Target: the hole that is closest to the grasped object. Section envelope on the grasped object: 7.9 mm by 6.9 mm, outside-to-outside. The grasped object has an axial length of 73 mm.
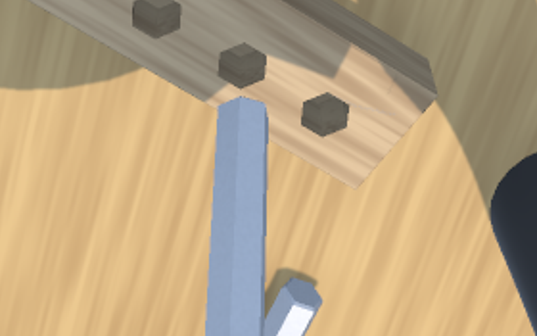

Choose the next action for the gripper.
Tilt the grasped object's tail end 2° to the right and 21° toward the viewer, pivoting on its tip. Twist it 12° clockwise, as seen from its tail end. Then guide it straight in.
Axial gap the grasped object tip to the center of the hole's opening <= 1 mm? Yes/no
No
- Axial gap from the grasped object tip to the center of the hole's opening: 12 mm
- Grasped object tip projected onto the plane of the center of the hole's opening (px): [243, 65]
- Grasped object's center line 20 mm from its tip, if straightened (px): [244, 197]
